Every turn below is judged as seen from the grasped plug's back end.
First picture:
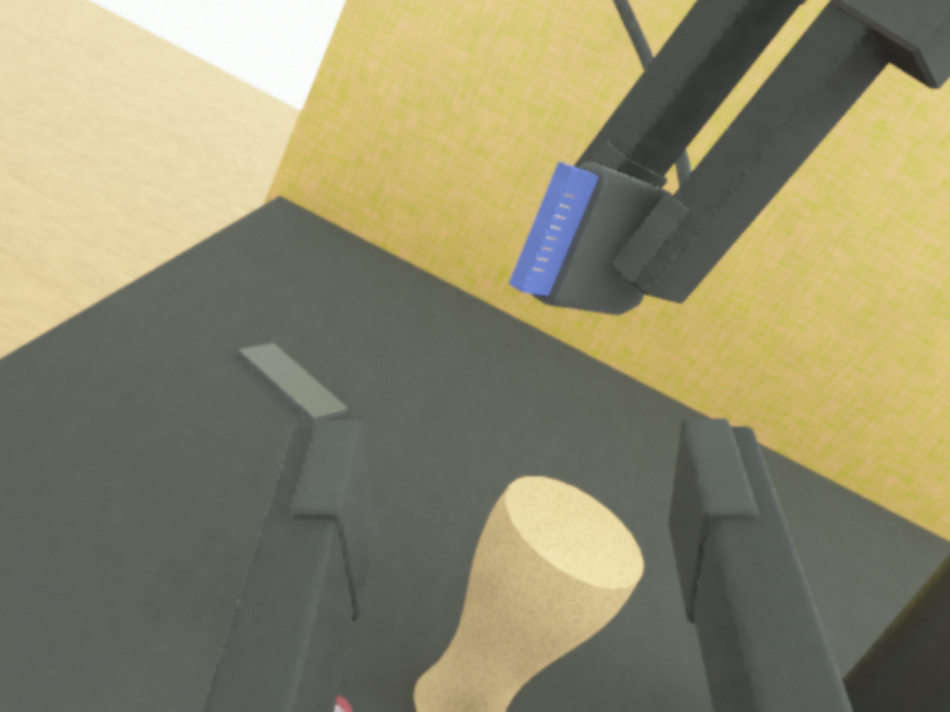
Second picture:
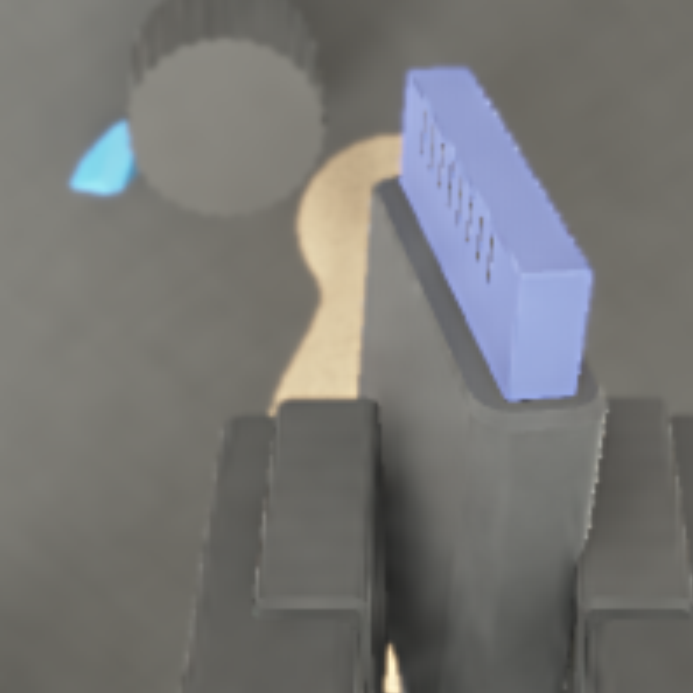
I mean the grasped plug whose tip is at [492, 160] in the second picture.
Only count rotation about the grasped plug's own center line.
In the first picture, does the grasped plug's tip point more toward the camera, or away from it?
toward
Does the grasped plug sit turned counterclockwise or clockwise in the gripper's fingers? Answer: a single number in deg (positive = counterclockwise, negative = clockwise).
-15
